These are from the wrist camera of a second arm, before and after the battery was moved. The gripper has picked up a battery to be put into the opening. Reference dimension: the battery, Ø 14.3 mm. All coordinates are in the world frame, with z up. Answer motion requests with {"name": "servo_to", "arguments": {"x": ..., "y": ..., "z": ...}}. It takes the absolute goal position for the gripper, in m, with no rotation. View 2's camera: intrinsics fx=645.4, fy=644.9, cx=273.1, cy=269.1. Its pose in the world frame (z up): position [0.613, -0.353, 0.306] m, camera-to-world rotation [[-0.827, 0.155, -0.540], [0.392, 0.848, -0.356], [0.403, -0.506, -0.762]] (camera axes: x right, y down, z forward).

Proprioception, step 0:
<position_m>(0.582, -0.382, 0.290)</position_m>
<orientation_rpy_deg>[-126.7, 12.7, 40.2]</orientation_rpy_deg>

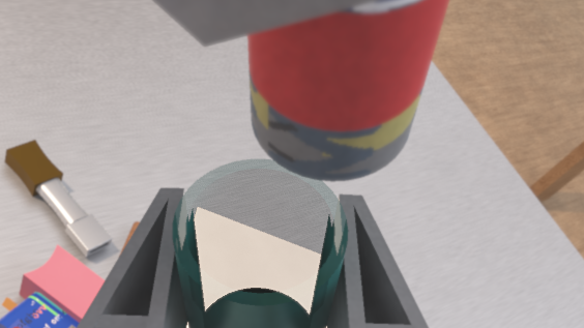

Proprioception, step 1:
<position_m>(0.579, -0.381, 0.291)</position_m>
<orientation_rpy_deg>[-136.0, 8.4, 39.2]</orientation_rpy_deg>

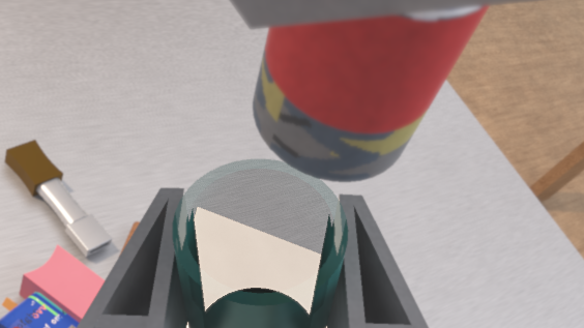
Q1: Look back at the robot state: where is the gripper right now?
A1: (0.579, -0.381, 0.291)

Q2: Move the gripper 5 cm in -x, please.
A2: {"name": "servo_to", "arguments": {"x": 0.529, "y": -0.381, "z": 0.291}}
